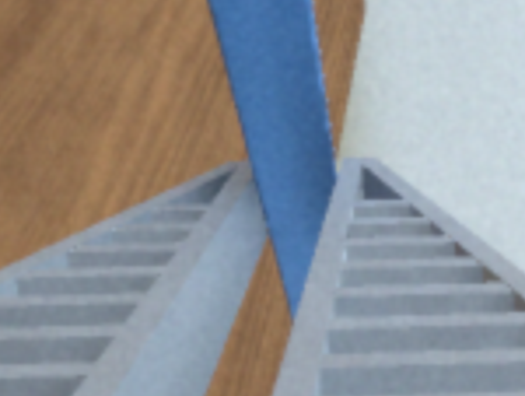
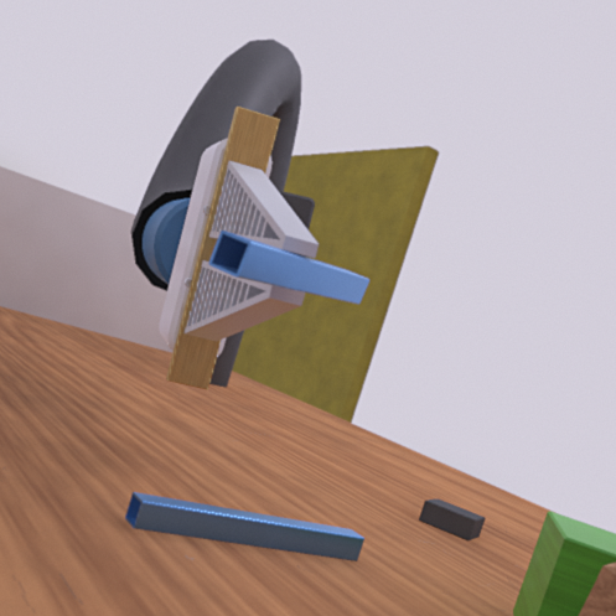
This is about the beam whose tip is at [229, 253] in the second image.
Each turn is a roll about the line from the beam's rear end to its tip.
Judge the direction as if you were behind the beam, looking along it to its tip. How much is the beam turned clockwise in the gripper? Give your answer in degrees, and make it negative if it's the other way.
-7
